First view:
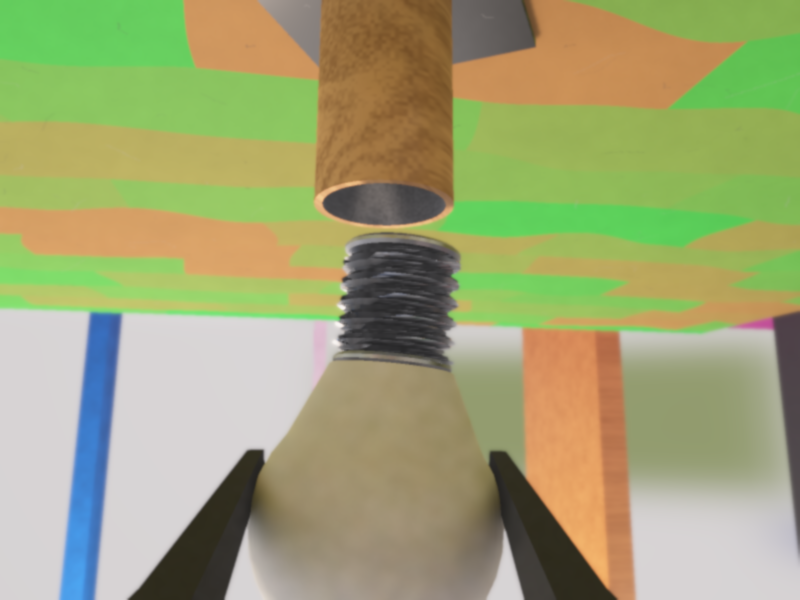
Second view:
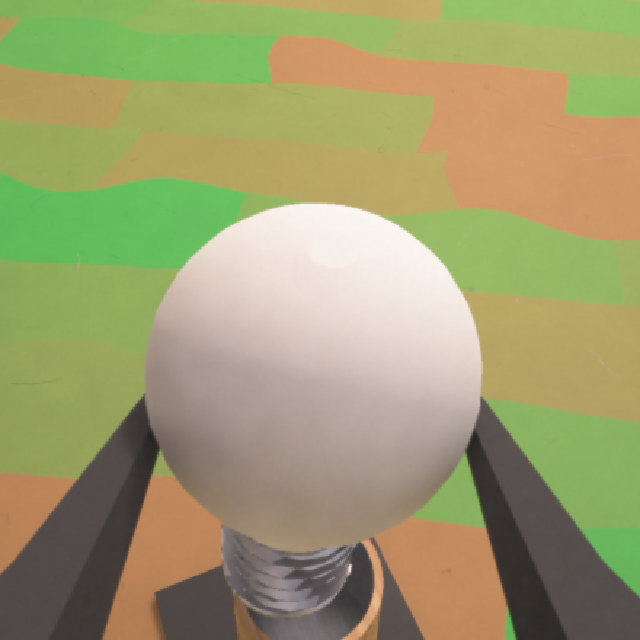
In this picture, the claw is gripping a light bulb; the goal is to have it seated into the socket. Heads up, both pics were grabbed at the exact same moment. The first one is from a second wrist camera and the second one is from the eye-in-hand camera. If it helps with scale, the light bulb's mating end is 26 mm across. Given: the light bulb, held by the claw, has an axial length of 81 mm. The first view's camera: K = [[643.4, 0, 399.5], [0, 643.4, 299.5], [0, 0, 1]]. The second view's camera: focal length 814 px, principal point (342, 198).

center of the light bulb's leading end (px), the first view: (403, 249)
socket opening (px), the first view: (384, 206)
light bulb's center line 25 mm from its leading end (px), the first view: (392, 364)
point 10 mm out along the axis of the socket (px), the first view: (383, 250)
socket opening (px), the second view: (308, 578)
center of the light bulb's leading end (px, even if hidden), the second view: (286, 554)
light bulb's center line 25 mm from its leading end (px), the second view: (297, 484)
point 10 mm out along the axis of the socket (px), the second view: (308, 553)
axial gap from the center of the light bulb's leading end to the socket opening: 10 mm
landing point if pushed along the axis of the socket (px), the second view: (286, 578)
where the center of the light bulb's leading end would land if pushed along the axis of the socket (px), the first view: (403, 206)

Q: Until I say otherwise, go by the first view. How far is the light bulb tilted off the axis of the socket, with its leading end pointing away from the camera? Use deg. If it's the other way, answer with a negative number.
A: 0

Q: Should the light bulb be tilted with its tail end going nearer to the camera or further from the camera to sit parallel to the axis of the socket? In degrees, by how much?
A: 0 degrees

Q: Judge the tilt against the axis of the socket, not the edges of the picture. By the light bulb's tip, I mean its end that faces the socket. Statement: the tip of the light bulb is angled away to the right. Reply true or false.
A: true

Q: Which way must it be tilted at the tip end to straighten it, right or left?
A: left

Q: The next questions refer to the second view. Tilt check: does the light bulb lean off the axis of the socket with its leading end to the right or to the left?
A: left

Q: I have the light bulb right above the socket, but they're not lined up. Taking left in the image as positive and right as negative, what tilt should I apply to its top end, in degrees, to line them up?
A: 5°
